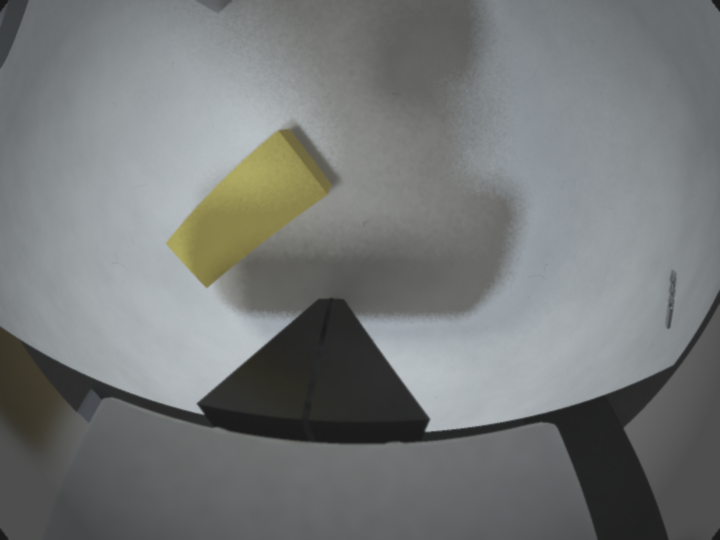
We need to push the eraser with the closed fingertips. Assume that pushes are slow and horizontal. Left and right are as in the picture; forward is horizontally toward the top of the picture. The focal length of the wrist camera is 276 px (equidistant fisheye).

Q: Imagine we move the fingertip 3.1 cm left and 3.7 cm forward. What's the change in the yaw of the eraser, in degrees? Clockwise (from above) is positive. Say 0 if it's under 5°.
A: 29
